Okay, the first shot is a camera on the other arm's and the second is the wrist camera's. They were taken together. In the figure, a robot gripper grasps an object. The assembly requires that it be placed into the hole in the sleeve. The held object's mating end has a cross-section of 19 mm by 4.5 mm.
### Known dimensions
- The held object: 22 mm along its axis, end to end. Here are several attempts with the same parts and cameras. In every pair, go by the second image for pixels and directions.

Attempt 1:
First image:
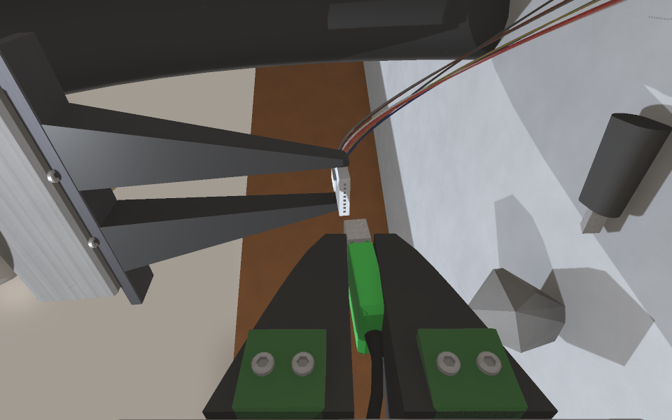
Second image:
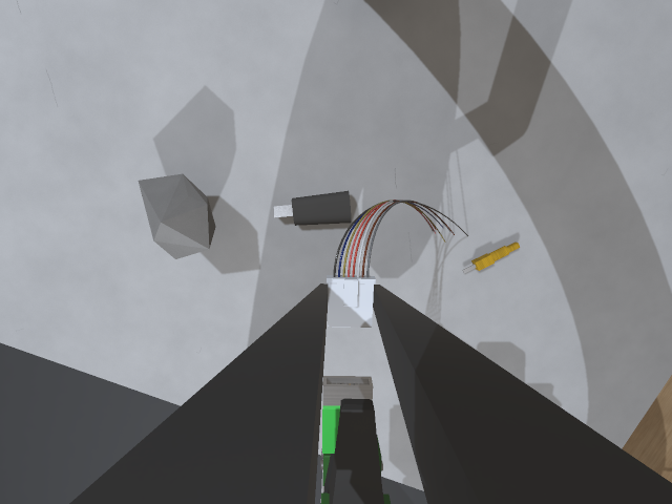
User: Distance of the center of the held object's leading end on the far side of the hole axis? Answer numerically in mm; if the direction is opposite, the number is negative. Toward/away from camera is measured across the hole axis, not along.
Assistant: 0.0
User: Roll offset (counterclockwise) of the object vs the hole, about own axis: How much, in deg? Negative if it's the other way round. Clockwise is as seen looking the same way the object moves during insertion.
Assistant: 0
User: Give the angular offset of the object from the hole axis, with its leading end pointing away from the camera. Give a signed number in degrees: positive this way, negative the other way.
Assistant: 0
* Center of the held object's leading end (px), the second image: x=349, y=325
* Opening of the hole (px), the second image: x=347, y=381

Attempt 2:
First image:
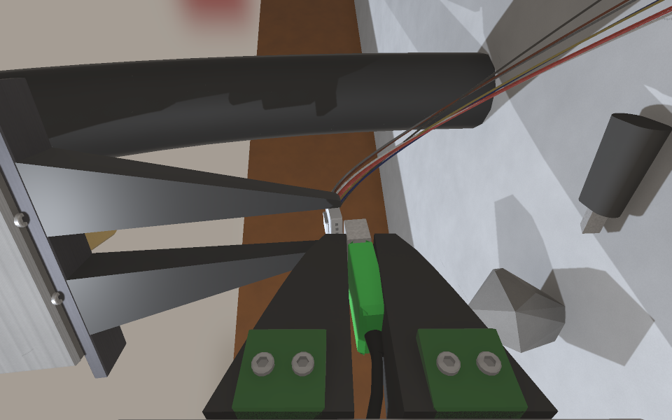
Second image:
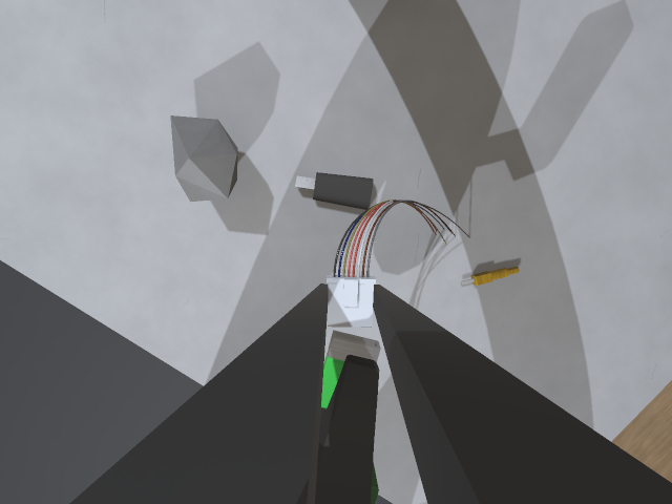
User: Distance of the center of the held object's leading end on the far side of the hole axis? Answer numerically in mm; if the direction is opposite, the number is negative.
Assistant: -6.2
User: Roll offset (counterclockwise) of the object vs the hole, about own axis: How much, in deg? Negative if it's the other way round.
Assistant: 0
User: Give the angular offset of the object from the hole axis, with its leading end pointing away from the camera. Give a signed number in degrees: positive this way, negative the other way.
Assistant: 3
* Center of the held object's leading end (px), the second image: x=349, y=325
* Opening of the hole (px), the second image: x=356, y=339

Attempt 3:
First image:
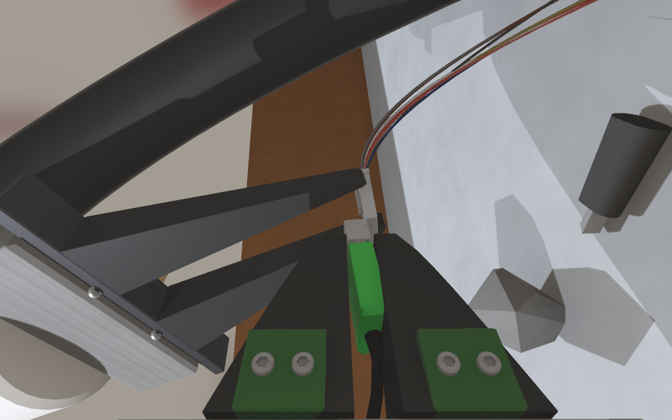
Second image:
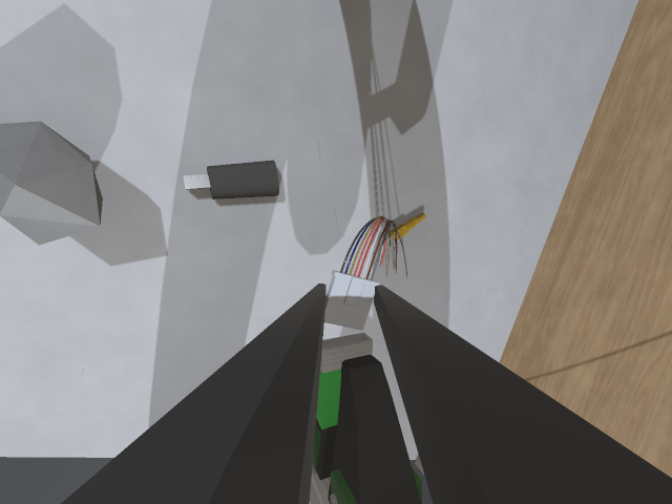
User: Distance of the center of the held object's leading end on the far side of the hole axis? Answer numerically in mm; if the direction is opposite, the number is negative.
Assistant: 7.0
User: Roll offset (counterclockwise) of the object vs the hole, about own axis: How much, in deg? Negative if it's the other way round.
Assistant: -8
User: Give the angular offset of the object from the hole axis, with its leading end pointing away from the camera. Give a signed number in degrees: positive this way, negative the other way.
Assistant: -8
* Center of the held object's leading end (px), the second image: x=341, y=324
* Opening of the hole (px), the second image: x=344, y=340
